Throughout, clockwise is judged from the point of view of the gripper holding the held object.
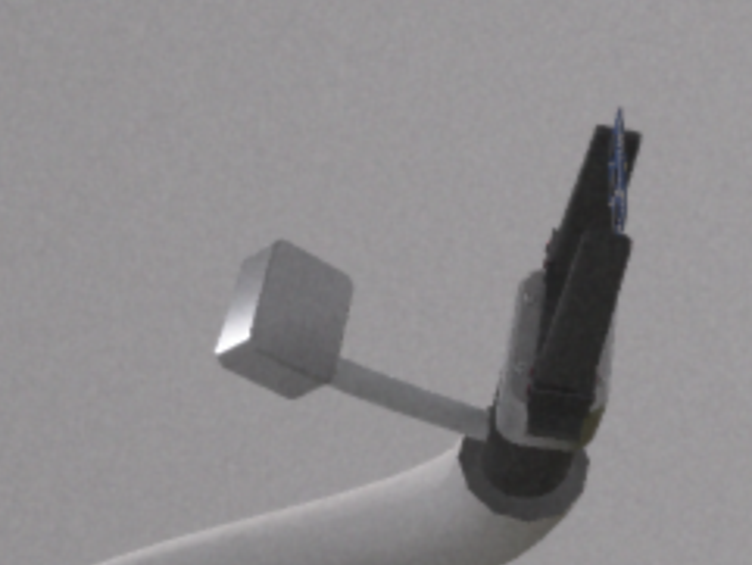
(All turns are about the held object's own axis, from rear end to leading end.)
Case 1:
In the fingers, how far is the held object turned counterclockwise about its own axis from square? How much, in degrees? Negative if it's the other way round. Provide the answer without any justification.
-8

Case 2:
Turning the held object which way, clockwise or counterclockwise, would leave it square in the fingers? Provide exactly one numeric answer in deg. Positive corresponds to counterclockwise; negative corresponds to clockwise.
8
